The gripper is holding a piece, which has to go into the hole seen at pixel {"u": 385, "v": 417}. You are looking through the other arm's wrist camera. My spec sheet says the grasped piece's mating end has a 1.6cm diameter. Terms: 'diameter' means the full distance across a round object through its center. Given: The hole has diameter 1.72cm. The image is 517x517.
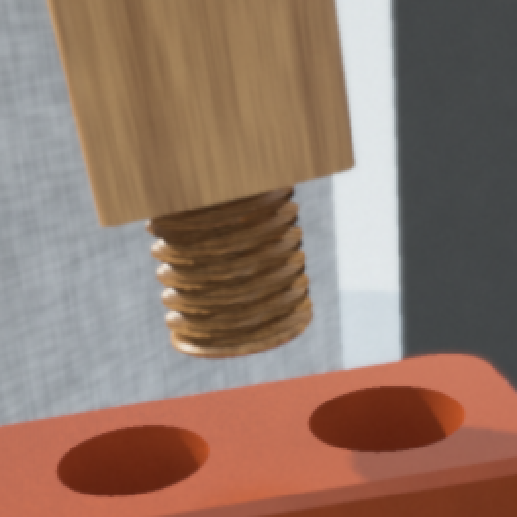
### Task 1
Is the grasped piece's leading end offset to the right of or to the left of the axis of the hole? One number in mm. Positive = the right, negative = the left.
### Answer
-15
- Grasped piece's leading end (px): (242, 330)
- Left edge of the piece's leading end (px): (176, 341)
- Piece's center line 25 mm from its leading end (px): (198, 86)
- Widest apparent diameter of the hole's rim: 156 px
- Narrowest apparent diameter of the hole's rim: 66 px
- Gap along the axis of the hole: 12 mm
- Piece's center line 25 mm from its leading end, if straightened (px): (216, 82)
